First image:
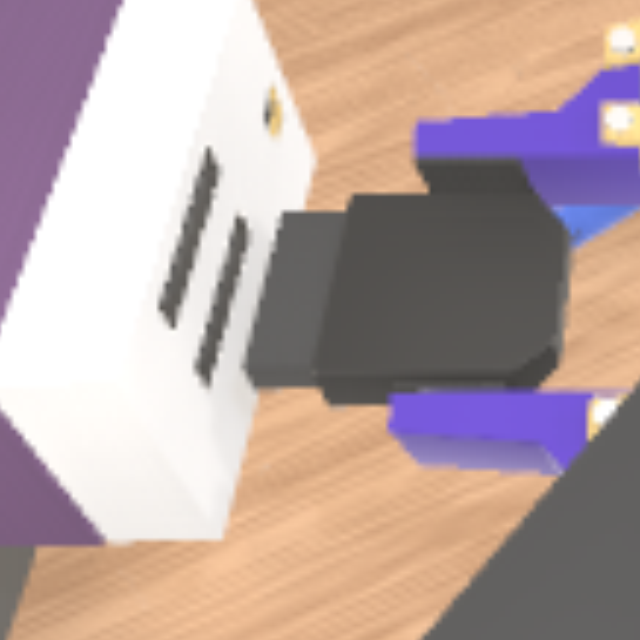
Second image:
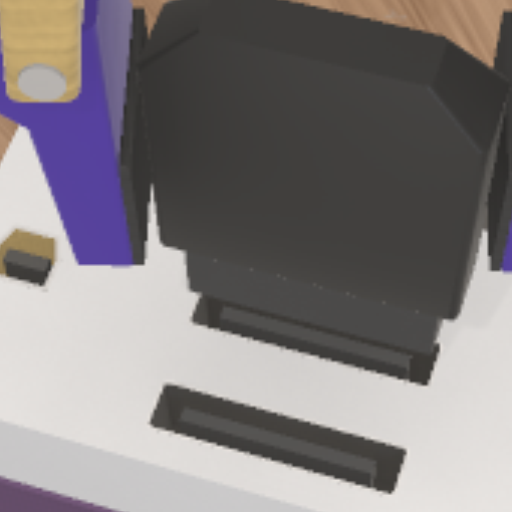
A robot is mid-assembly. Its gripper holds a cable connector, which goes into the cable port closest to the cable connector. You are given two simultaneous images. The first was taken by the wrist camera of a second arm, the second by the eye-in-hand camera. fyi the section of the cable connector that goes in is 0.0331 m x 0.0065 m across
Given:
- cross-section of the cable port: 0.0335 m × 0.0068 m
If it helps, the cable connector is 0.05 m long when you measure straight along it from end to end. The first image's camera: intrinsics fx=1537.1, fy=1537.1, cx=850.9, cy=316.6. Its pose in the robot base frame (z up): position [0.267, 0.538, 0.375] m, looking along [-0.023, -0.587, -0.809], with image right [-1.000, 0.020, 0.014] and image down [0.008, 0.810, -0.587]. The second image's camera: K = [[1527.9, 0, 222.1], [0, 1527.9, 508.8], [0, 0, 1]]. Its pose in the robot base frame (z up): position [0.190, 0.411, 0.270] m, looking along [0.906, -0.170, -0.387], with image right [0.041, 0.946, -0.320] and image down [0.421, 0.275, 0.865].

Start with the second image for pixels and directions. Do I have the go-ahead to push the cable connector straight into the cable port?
Yes. It's lined up and straight, so push it straight in.
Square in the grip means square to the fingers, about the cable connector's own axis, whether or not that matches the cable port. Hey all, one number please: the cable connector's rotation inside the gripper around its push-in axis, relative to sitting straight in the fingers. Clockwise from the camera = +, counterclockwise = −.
16°
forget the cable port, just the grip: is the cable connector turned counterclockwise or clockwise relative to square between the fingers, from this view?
clockwise
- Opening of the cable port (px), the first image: (223, 297)
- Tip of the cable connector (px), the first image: (267, 297)
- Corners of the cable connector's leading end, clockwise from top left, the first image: (281, 210), (291, 233), (252, 390), (240, 368)
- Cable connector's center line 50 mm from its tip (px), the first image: (564, 295)
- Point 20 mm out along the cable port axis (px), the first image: (343, 296)
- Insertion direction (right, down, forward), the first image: [-1.00, 0.01, -0.02]
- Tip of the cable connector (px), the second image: (315, 303)
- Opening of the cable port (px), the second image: (314, 333)
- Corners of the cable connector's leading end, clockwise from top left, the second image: (203, 252), (444, 315), (431, 356), (188, 291)
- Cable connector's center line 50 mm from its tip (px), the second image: (322, 35)
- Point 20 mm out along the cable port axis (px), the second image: (316, 248)
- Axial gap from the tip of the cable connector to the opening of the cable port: 7 mm
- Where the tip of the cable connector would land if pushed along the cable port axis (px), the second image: (314, 332)
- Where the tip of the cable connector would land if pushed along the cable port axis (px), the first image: (223, 298)
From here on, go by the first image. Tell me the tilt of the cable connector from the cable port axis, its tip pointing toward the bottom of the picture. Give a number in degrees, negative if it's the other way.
0
